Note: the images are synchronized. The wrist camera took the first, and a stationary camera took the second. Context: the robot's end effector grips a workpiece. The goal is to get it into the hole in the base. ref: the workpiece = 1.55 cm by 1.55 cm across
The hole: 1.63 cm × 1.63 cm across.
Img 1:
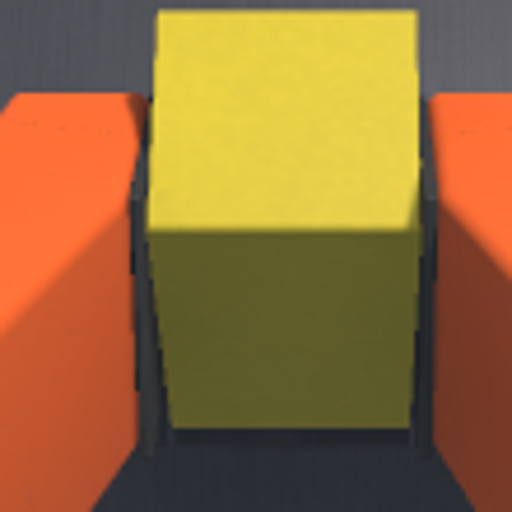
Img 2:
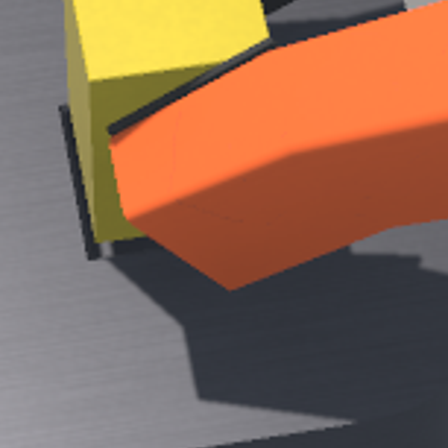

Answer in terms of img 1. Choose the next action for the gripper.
It's lined up and straight, so slide it straight in.
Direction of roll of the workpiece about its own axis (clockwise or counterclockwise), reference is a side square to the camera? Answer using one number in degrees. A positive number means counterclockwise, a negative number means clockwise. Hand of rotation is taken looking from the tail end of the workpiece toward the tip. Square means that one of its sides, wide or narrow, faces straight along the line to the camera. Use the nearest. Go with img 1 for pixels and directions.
-2
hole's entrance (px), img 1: (291, 333)
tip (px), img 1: (291, 325)
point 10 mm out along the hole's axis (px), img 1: (288, 255)
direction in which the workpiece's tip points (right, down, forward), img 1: [0.00, 0.53, 0.85]
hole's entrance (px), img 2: (167, 167)
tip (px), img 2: (167, 160)
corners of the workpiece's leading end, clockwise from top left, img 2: (68, 104), (235, 80), (267, 218), (95, 244)
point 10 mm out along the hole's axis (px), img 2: (166, 102)
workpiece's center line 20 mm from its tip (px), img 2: (165, 25)
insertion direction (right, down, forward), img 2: [-0.03, 0.62, 0.78]
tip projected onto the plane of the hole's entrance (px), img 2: (167, 167)
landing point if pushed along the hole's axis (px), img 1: (291, 333)
